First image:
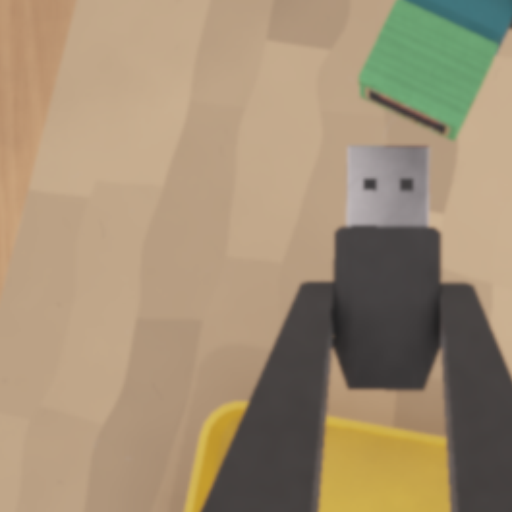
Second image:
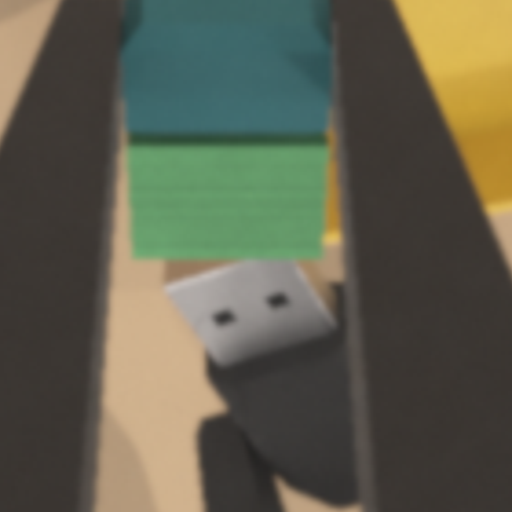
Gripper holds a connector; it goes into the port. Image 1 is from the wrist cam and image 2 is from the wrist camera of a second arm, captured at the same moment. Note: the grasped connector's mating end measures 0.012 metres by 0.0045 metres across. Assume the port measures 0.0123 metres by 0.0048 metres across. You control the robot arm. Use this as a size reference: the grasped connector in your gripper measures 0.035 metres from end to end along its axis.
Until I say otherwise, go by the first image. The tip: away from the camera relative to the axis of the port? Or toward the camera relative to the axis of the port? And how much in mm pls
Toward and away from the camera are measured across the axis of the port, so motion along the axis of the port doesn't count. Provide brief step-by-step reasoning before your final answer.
The first image: tip at [388, 148], port at [407, 112]
The second image: tip at [223, 251], port at [227, 227]
Let g be the gap along the axis, d the offset away from the first image's camera, and s the offset to the right in the first image
s ≈ -0.1 mm
In the first image it looks 5.9 mm out along the axis: 0.96 g + 0.26 d = 5.9
In the second image it looks 2.1 mm out along the axis: 0.71 g - 0.7 d - 0.07 s = 2.1
Solving: g = 5.5 mm, d = 2.5 mm
=> Away, 2.5 mm
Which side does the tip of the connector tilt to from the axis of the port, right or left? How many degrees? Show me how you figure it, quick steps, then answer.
Tip at [388, 148]
30 mm back along its center line: [386, 352]
If it were straight, that would be at [299, 332]
The difference has a component of 86.6 px right
At about 6.81 px/mm, that's 86.6 / 6.81 = 12.7 mm
Its rear end leans asin(12.7 / 30) = 25° that way, so its tip points left
=> Left, 25°
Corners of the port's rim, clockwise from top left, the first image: [368, 88], [446, 125], [444, 134], [369, 98]
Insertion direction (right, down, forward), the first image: [0.43, -0.90, 0.03]
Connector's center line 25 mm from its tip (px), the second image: [333, 412]
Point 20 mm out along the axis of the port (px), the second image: [227, 382]
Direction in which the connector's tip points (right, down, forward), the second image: [-0.43, -0.67, -0.60]
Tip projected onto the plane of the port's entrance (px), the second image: [223, 206]
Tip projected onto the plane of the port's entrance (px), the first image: [404, 116]
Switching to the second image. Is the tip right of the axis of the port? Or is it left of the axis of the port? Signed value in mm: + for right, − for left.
-0.4
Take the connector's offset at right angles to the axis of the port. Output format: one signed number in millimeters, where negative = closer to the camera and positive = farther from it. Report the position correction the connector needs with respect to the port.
-2.6
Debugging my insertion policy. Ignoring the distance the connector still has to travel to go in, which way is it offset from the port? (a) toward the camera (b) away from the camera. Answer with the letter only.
b
